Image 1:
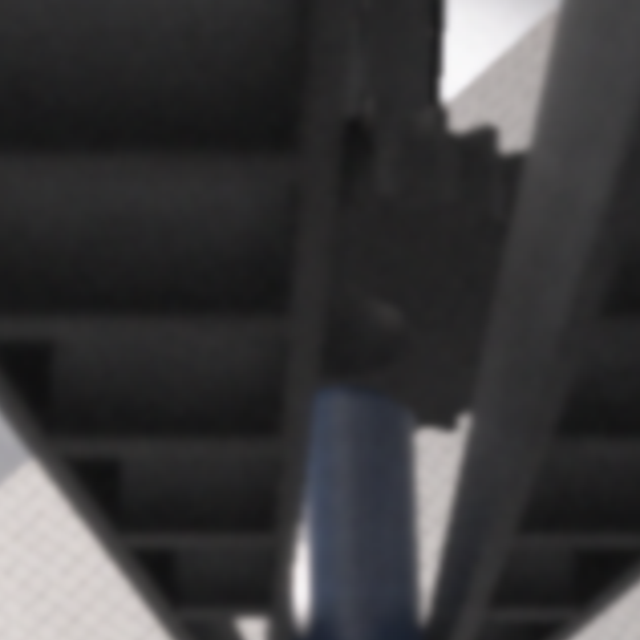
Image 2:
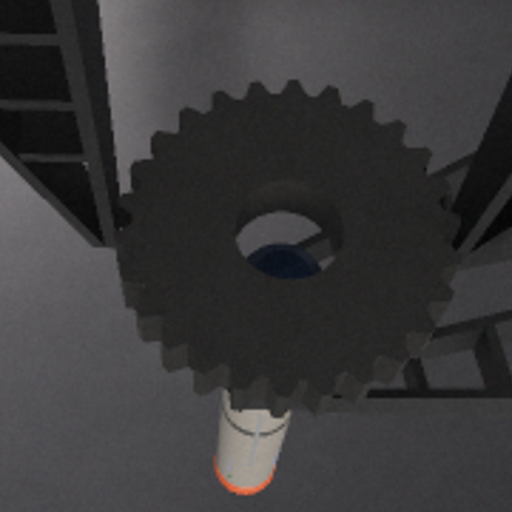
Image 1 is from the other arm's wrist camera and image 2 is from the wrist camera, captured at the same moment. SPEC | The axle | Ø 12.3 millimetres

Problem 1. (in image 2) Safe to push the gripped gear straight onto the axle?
Yes. It's lined up and straight, so push it straight on.

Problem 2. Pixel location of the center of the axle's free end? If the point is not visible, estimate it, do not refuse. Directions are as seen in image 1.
[347, 410]

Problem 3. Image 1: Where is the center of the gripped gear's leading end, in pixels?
[341, 339]

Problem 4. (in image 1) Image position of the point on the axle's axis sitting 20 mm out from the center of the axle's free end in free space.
[342, 224]

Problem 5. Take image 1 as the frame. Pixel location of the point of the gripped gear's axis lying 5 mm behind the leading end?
[340, 293]

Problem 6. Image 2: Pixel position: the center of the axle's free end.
[282, 277]

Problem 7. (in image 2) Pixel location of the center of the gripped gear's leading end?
[283, 258]

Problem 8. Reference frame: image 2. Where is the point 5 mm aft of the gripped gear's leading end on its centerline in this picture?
[286, 243]

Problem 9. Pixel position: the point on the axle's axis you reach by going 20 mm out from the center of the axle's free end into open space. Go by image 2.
[295, 216]

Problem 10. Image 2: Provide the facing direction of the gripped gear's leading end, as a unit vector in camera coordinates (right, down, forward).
[-0.03, 0.39, 0.92]

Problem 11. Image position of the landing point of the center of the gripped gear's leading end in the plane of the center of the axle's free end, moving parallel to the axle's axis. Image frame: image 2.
[278, 280]

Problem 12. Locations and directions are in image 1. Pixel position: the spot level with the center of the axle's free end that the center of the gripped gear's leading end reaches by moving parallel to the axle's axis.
[343, 413]
